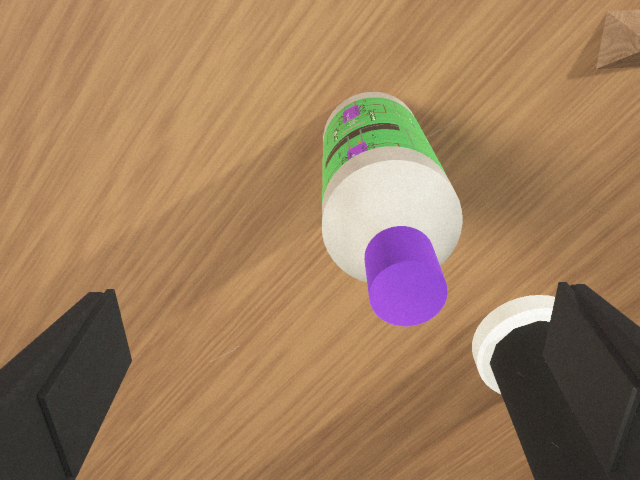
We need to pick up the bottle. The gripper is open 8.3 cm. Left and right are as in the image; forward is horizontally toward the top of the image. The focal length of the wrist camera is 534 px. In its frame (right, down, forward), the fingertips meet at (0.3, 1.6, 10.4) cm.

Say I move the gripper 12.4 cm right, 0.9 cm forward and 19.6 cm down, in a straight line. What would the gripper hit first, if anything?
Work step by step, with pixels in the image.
Path of the gripper's tip: (335, 322) to (572, 75)
Height above the table: 25.5 cm to 5.8 cm
Nothing is in the way.
Answer: Nothing
